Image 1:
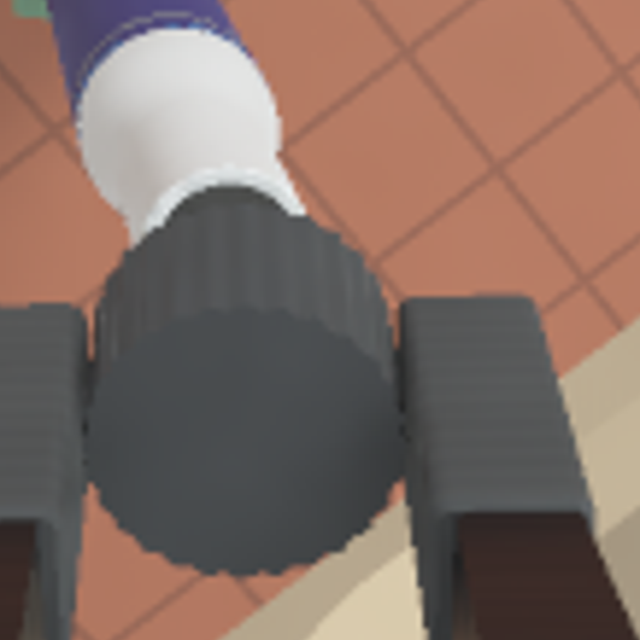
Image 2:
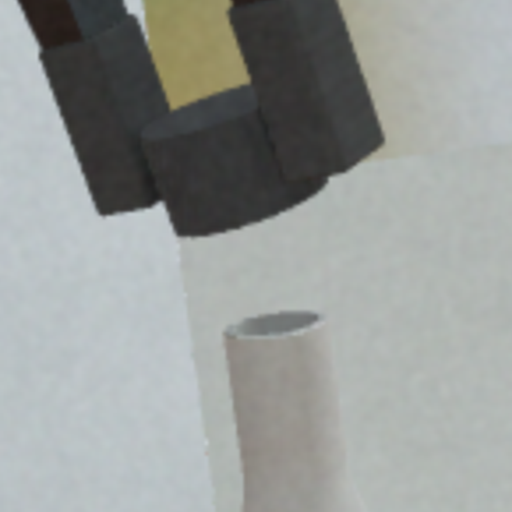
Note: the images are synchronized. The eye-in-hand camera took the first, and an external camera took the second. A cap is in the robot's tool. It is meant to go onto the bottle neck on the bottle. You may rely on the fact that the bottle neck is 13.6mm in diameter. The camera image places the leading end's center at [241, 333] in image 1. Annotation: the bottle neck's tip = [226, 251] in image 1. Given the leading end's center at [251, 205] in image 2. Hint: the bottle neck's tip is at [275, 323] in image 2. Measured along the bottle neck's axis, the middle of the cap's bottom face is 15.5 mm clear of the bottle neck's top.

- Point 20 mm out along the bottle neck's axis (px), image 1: [268, 358]
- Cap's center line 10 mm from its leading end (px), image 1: [243, 416]
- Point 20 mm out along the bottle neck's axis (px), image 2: [254, 169]
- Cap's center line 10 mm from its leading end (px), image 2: [225, 131]
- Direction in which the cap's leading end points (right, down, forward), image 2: [0.31, 0.92, 0.26]
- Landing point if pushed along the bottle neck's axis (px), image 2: [268, 323]
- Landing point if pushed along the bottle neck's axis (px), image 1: [211, 253]
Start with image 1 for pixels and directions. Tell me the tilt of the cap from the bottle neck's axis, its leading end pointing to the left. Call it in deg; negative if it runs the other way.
-10
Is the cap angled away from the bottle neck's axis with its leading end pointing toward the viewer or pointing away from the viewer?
Toward
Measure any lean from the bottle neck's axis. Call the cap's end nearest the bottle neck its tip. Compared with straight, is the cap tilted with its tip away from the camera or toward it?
It's tilted with its tip toward the camera.
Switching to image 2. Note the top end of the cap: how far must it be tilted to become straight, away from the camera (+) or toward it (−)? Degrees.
2°
